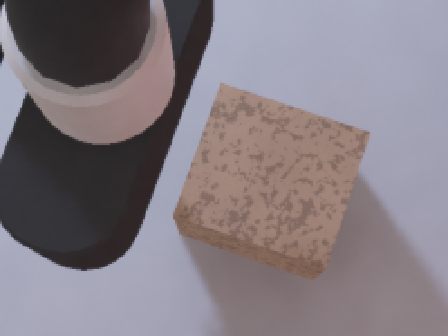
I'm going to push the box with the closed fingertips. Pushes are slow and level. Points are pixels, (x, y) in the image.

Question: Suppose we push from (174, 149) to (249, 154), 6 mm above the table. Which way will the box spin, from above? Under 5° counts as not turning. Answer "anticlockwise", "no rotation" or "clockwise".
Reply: clockwise
